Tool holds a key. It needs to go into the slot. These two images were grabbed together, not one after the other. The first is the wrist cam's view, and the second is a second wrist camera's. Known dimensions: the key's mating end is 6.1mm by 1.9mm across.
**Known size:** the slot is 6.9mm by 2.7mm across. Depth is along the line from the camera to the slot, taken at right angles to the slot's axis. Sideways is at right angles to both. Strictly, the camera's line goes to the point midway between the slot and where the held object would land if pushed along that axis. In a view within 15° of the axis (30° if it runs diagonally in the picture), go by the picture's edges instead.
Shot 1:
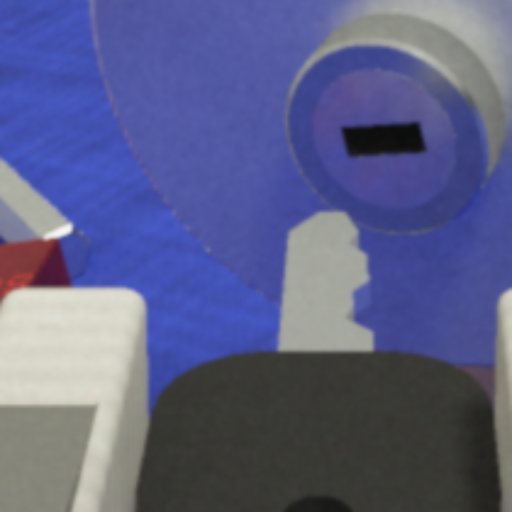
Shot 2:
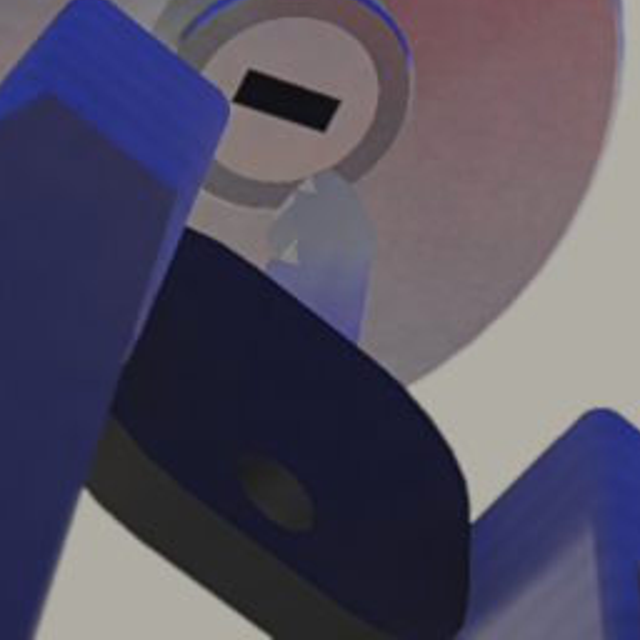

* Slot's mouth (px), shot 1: (383, 139)
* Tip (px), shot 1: (332, 223)
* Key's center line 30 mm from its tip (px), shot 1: (320, 477)
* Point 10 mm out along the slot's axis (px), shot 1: (339, 203)
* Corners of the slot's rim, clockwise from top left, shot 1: (340, 126), (420, 121), (427, 152), (348, 157)
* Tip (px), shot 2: (330, 187)
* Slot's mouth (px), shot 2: (287, 100)
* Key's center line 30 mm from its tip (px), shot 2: (269, 444)
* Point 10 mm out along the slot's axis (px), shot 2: (319, 180)
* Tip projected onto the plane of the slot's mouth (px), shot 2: (291, 93)
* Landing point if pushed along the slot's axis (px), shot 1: (385, 146)
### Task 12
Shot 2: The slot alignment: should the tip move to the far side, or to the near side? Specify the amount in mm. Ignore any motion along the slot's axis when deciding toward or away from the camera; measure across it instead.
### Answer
Far side, 0.4 mm
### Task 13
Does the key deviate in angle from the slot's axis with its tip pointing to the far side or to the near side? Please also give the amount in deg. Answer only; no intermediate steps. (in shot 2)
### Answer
Far side, 15°
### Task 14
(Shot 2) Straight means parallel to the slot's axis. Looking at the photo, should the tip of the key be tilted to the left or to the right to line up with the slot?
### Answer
To the left.
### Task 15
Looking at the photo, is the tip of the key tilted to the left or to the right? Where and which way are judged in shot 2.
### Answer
To the right.
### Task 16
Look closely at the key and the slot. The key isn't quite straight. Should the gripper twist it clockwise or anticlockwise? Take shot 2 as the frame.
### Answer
anticlockwise
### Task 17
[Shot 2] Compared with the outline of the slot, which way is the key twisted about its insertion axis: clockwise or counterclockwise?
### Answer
It's twisted clockwise.
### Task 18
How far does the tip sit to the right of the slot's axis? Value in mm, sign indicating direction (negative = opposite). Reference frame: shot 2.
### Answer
0.4
